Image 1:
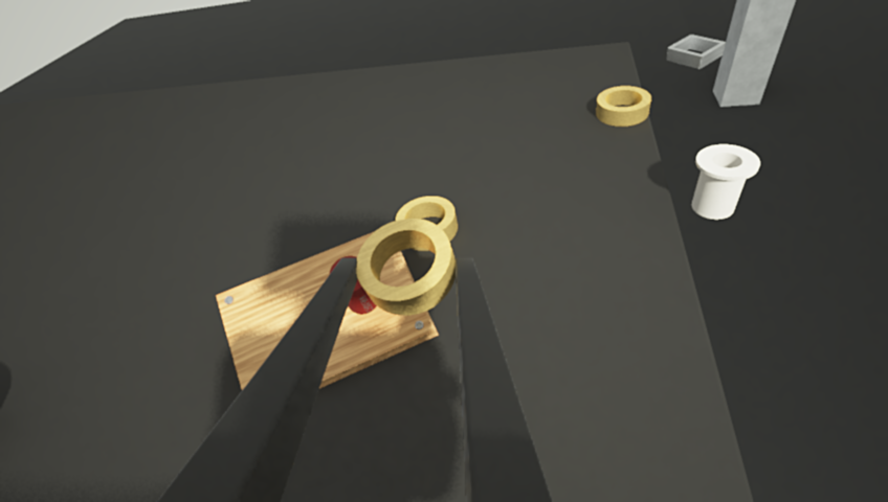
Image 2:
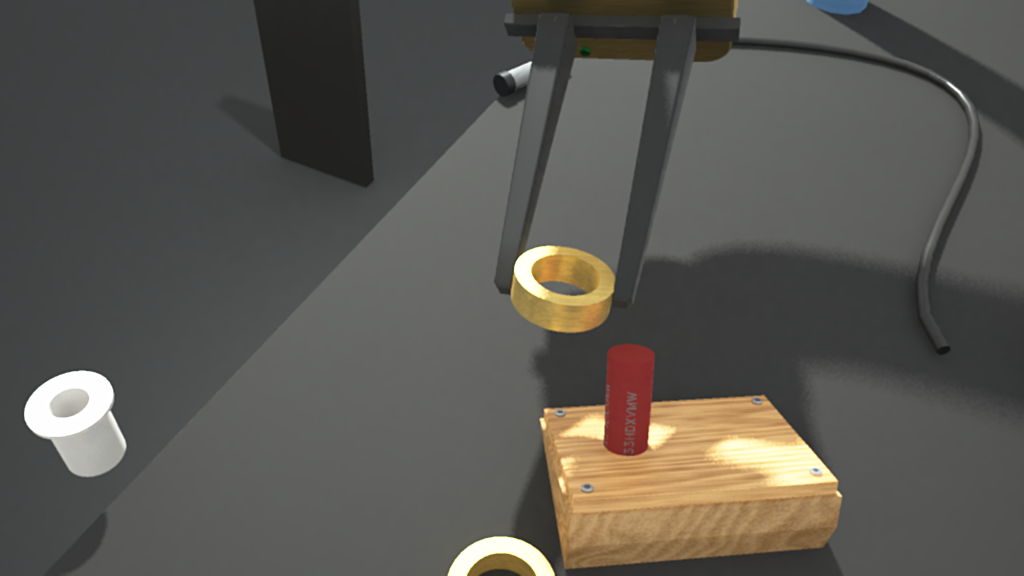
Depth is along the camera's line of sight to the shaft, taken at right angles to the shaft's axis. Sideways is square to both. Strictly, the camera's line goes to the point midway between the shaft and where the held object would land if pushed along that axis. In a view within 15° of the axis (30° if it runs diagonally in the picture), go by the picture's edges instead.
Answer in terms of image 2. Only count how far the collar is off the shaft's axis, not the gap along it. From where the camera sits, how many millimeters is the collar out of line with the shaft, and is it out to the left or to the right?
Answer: 25.9 mm, to the left
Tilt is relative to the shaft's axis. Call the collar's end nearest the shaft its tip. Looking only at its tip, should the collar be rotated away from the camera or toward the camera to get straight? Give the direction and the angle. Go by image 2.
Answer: Toward the camera, 14°
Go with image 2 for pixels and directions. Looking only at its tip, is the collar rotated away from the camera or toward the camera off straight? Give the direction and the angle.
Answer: Away from the camera, 14°
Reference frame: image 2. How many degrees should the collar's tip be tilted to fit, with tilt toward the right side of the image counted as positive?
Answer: 9°
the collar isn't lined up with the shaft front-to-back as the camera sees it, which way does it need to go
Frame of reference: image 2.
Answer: forward, toward the camera
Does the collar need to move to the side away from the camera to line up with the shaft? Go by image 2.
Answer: No
